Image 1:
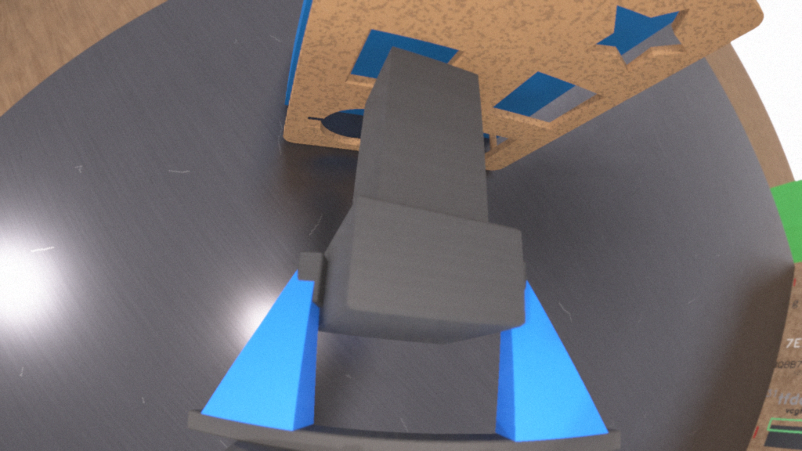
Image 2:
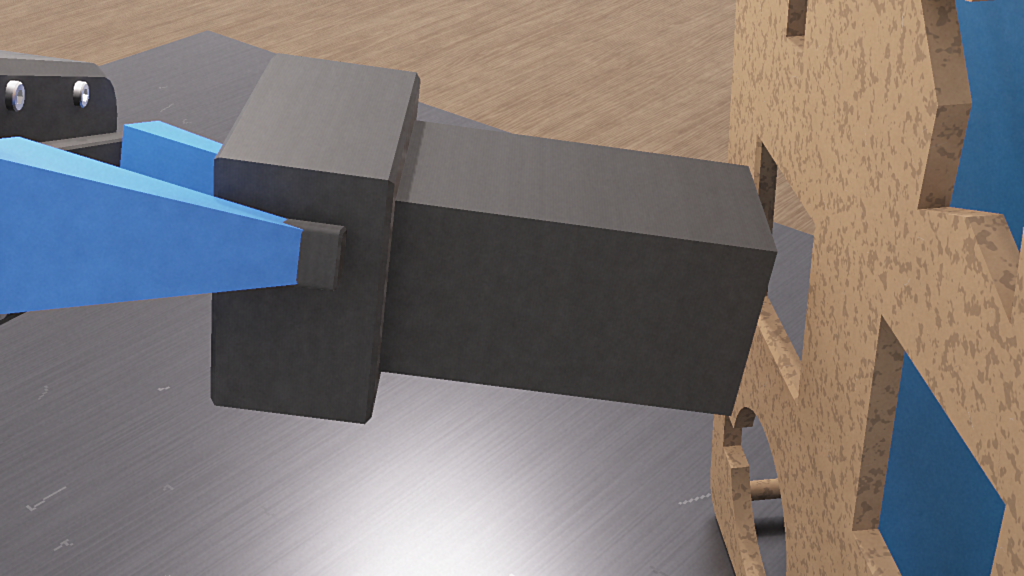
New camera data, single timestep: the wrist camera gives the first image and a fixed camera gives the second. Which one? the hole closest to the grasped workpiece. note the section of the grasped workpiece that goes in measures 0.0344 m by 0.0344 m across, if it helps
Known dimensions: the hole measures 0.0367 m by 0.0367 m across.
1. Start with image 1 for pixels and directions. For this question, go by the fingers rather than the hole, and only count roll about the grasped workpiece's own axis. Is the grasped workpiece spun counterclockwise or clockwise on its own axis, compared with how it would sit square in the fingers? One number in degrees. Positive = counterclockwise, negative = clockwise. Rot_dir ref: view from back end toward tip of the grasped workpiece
-21
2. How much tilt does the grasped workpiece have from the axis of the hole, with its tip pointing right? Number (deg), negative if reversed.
2
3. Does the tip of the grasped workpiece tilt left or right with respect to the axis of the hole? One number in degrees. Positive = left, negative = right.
-2
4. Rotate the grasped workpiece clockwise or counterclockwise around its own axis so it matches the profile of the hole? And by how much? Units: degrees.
0 deg
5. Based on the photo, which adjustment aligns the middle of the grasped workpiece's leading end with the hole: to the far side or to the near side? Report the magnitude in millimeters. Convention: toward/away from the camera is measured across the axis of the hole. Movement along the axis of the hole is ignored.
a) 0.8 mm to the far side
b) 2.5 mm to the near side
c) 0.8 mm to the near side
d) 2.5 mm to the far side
b
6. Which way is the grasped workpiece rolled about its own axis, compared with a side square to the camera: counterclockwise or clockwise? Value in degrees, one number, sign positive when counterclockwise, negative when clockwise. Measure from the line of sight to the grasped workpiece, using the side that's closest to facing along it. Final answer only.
-21
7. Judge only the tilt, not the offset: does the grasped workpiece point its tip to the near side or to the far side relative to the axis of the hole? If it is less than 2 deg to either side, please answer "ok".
Far side
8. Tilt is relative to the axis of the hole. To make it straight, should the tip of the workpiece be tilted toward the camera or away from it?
The tip should be tilted 12° toward the camera.
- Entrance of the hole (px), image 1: (402, 67)
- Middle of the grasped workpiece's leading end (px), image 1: (418, 88)
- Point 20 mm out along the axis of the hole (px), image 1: (402, 110)
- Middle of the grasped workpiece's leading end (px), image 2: (740, 287)
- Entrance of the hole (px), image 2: (776, 265)
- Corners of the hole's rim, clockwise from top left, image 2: (757, 139), (813, 226), (796, 399), (746, 297)
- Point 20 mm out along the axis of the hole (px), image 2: (673, 274)
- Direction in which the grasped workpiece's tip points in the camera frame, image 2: [0.99, 0.13, 0.05]
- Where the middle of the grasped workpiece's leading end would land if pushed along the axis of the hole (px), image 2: (786, 283)
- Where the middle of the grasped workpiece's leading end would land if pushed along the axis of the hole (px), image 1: (418, 70)
